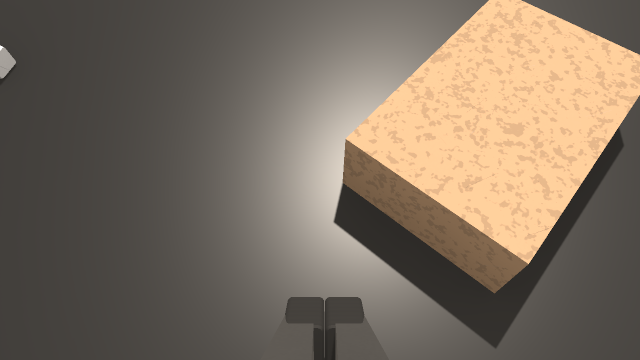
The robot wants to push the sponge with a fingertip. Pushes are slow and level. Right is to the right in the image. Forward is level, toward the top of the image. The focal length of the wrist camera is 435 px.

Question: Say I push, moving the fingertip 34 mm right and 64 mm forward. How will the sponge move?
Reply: It slides, and turns clockwise by about 15° (seen from above).

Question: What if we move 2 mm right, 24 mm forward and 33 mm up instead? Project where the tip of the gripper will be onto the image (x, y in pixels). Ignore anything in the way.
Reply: [331, 194]

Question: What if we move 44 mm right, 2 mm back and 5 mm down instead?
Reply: [480, 340]

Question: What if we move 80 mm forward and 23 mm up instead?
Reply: [323, 56]
